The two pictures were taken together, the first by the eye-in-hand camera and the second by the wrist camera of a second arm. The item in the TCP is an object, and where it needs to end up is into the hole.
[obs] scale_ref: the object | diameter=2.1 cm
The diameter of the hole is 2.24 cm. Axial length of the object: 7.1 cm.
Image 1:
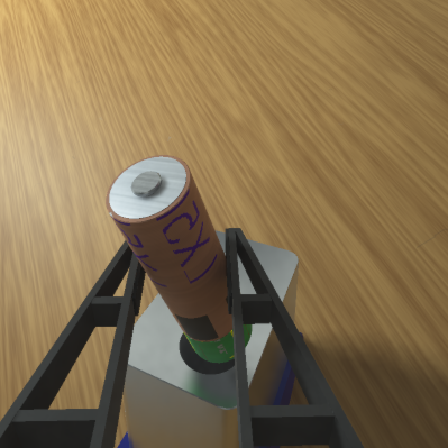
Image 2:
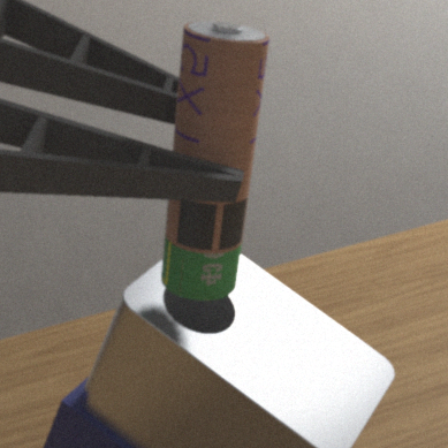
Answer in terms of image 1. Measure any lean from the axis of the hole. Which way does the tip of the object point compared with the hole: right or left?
Right
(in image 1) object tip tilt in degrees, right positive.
14
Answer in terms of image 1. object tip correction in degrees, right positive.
-14
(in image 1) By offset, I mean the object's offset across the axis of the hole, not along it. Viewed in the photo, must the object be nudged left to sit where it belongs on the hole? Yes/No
Yes
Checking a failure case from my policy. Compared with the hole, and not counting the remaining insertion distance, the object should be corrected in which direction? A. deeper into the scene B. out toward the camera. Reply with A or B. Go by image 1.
A
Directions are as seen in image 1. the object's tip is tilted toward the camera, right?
no
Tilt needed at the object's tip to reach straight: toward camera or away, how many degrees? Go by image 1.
Toward, 15°
